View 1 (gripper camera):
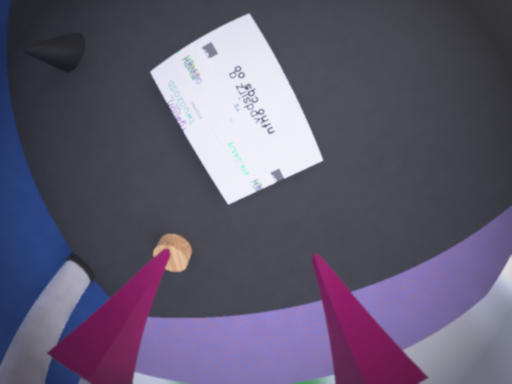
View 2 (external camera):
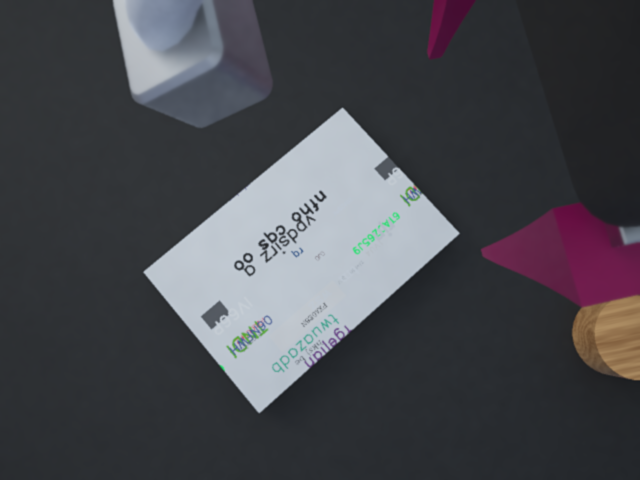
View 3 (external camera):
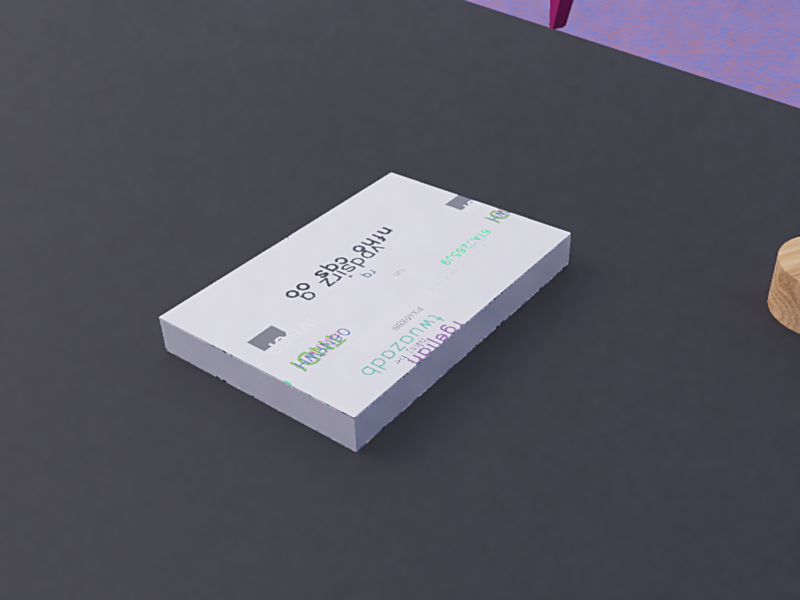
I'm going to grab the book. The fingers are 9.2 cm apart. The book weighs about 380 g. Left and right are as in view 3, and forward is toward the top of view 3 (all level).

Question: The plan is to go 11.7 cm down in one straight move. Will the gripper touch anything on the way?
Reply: No.
